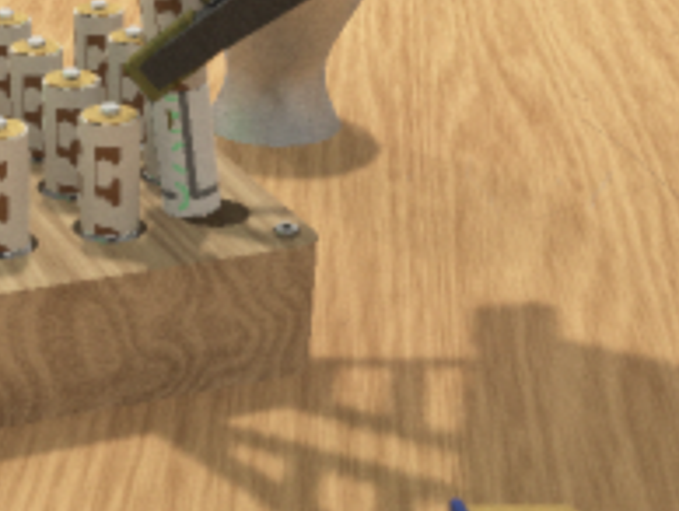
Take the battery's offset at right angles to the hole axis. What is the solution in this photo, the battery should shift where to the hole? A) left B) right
B

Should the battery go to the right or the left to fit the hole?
It should go to the right.

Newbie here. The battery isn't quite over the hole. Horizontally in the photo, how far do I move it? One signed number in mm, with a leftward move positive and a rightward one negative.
-3.9 mm

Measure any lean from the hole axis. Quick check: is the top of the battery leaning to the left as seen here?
Yes.
